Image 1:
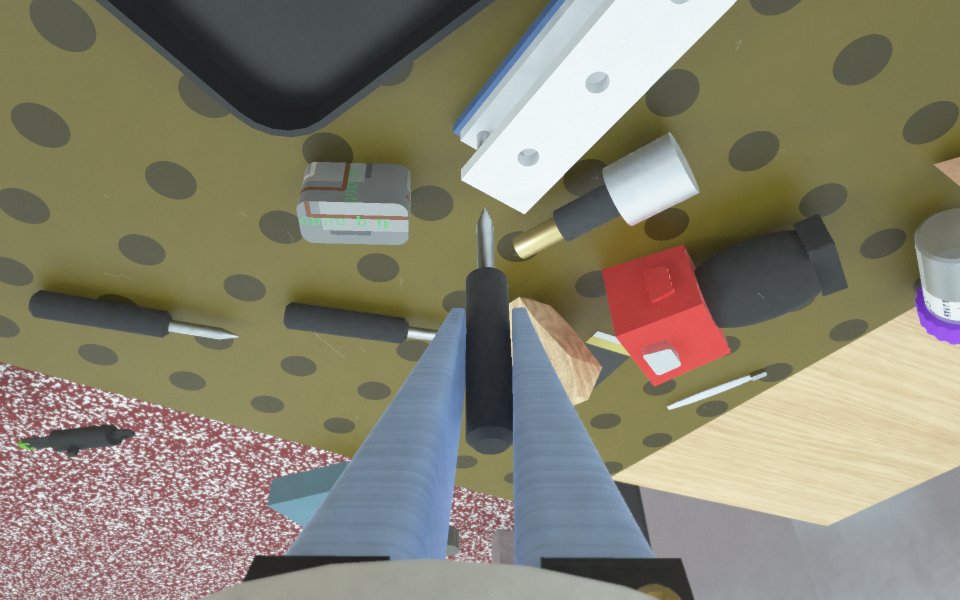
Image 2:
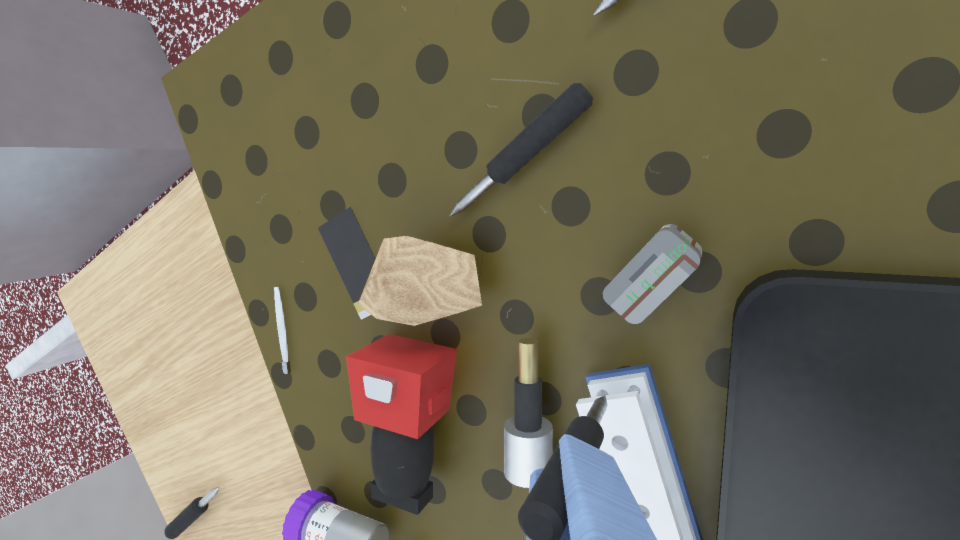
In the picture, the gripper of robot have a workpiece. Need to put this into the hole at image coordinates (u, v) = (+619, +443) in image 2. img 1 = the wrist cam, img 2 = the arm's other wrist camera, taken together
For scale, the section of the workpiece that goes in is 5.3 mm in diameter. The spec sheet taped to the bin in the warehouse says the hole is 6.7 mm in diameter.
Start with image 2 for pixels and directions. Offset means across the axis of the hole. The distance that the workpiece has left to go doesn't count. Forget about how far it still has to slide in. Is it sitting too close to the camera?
Yes

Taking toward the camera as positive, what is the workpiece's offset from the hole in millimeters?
17.7 mm

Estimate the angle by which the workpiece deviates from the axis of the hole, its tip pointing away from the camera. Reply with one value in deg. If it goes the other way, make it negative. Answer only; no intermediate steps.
1
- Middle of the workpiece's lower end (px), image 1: (484, 208)
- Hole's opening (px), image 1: (528, 157)
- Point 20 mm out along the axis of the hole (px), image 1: (533, 201)
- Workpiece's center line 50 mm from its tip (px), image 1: (488, 333)
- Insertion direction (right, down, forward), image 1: [-0.03, -0.75, 0.66]
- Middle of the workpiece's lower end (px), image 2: (604, 396)
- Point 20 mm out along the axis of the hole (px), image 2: (610, 469)
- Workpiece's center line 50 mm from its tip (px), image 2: (572, 460)
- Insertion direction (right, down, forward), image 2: [0.42, -0.19, 0.89]
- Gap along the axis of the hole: 3.4 mm
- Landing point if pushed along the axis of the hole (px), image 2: (606, 392)
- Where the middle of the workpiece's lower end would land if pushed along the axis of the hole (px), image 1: (484, 201)

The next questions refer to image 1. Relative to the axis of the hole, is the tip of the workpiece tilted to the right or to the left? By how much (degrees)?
Right, 1°
